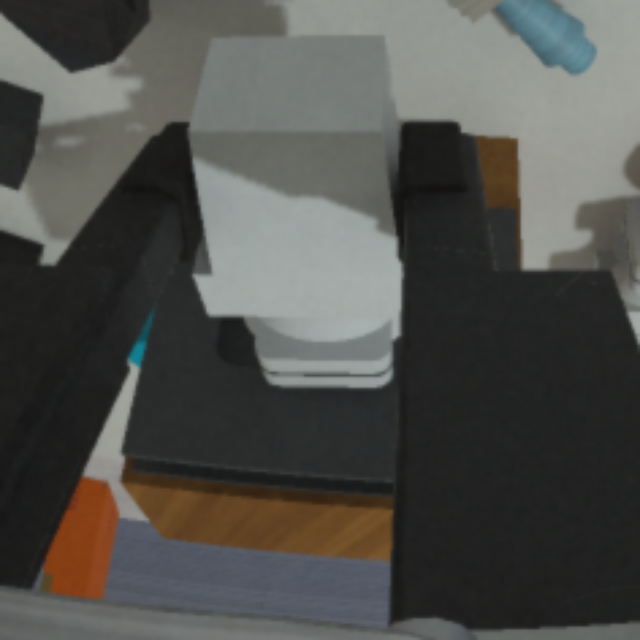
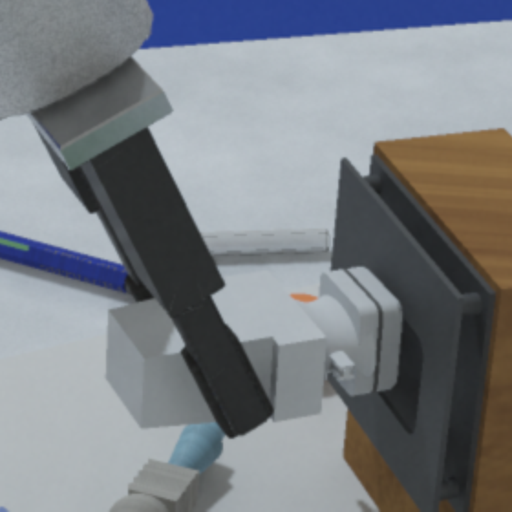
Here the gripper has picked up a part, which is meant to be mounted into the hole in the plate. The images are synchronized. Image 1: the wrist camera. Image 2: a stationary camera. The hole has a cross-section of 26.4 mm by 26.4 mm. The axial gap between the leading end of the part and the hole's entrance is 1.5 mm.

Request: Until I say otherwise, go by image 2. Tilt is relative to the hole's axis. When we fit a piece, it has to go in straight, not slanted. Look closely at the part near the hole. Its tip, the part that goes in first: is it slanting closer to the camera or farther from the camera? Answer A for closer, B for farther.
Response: B

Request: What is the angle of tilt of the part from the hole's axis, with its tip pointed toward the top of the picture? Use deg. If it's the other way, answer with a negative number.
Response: 1

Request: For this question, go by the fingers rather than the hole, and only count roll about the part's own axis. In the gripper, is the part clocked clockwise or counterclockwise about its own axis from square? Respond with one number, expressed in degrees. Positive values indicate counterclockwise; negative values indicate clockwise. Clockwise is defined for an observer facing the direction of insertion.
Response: 0

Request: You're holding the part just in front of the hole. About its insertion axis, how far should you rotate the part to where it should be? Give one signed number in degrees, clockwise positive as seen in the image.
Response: +3°

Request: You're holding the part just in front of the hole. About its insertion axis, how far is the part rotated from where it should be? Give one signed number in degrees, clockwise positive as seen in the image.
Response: -3°

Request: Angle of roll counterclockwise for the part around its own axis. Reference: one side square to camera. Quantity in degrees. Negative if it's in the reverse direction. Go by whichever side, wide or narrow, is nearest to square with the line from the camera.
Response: -31

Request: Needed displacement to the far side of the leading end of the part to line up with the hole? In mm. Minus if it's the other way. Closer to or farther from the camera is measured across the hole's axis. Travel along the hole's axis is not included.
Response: -3.8

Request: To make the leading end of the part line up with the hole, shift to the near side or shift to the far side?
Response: near side
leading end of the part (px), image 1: [330, 333]
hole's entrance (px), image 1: [291, 308]
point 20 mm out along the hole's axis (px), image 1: [281, 246]
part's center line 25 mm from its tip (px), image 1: [317, 255]
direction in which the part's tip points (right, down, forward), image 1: [0.00, 0.65, 0.76]
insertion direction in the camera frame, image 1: [-0.04, 0.65, 0.76]
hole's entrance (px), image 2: [397, 364]
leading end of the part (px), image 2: [379, 326]
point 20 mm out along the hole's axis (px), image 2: [317, 376]
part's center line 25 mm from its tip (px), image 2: [281, 342]
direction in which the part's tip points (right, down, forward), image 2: [0.87, -0.09, 0.48]
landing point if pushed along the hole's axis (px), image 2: [385, 325]
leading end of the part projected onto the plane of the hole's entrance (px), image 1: [331, 337]
